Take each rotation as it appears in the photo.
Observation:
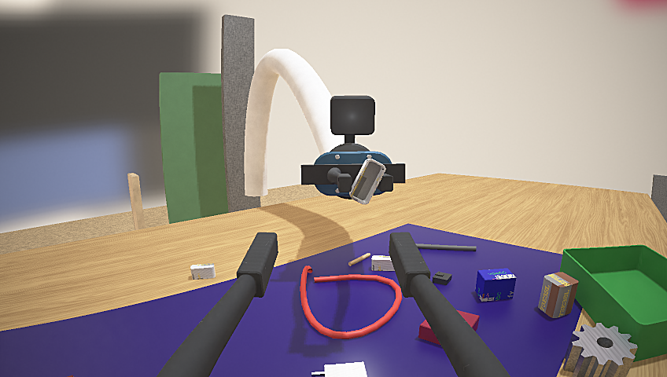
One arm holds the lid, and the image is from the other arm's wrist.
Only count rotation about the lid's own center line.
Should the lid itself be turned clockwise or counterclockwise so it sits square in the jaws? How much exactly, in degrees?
28 degrees counterclockwise
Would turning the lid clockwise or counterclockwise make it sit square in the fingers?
Counterclockwise
